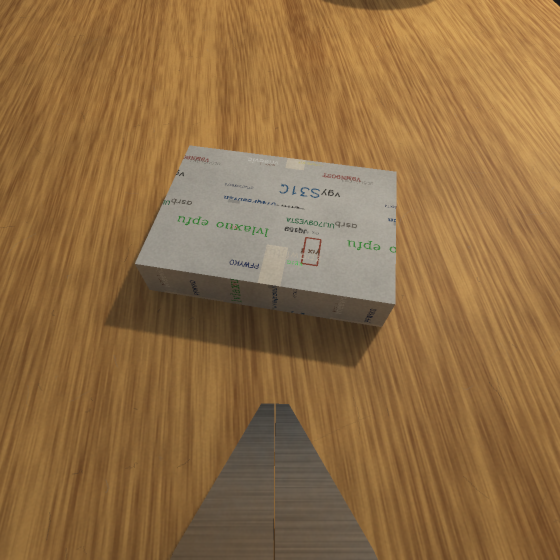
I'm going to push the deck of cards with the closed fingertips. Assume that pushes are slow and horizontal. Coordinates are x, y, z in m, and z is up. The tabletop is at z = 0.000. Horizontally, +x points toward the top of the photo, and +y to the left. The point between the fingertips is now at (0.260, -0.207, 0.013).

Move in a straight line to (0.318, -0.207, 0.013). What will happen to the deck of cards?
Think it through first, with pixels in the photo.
The push goes from (274, 418) to (277, 247).
In the photo, it goes mostly up.
The center of mass is at (277, 228). Projected to the push's height, it's at (277, 221).
The push's line passes through the center of mass.
Pushing up, through the center of mass, slides it with almost no turn.
Answer: It slides along with almost no turn.

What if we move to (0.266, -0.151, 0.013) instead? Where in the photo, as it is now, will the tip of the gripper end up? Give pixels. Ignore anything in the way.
(75, 395)

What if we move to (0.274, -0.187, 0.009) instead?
(207, 370)

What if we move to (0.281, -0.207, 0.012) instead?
(275, 346)

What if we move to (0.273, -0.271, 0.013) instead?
(494, 372)
